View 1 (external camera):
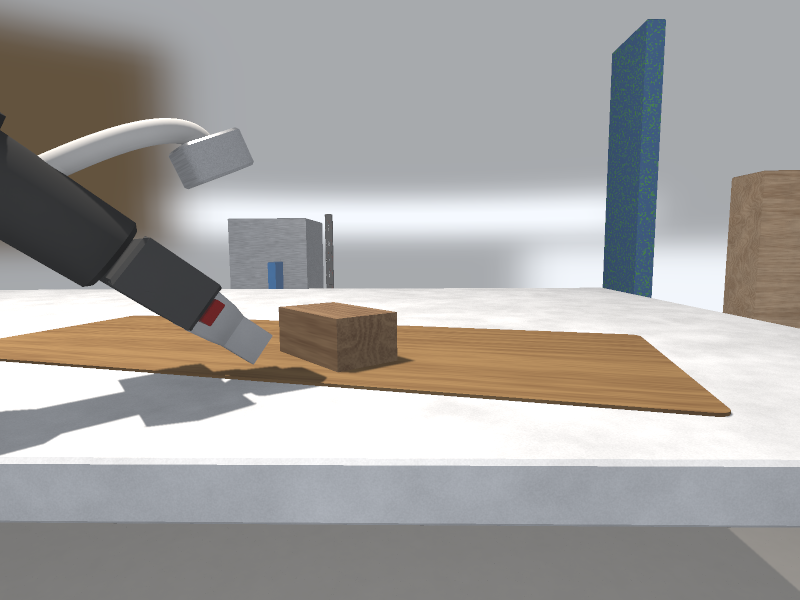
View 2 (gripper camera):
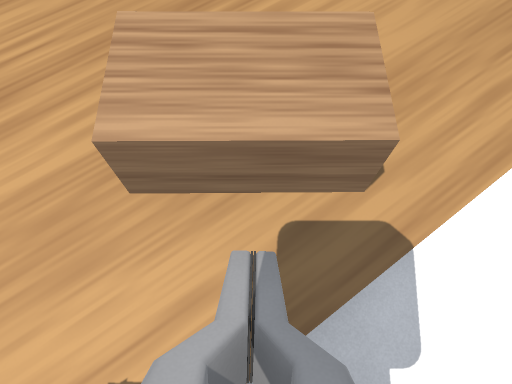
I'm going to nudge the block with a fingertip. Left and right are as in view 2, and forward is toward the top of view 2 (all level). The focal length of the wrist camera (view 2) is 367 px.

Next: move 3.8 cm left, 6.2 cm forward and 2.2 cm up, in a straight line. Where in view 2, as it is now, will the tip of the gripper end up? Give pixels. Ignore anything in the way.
(127, 61)

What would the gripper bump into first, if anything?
The block

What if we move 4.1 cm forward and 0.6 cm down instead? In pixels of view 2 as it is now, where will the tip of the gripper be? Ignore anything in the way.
(252, 169)

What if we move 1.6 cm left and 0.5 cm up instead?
(194, 278)

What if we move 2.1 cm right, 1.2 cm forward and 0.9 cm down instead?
(315, 251)

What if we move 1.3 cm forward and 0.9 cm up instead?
(252, 228)
